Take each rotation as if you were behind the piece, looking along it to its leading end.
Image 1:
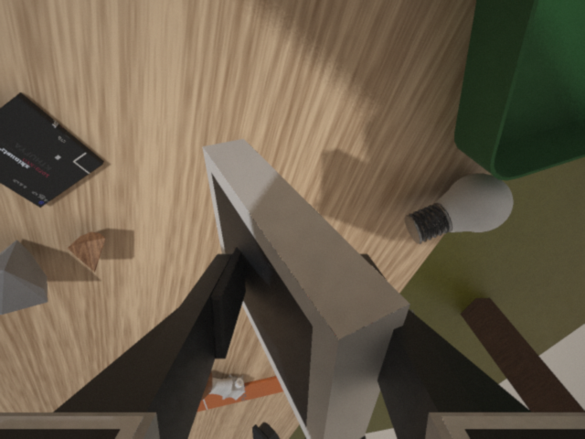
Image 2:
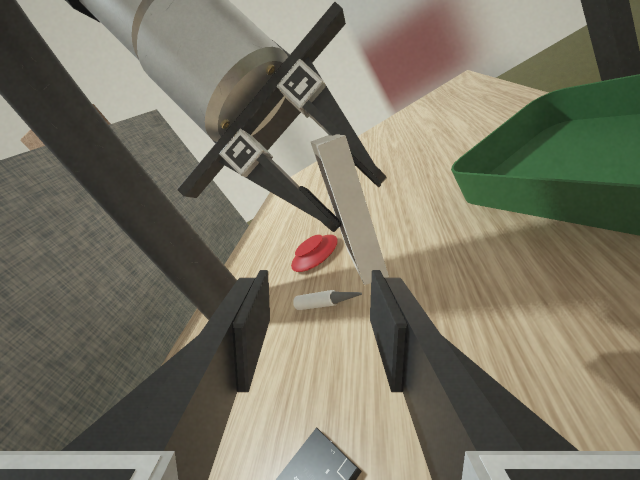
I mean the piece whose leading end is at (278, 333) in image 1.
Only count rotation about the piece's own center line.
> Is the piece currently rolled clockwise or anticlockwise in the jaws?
anticlockwise
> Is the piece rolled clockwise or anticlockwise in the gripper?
anticlockwise
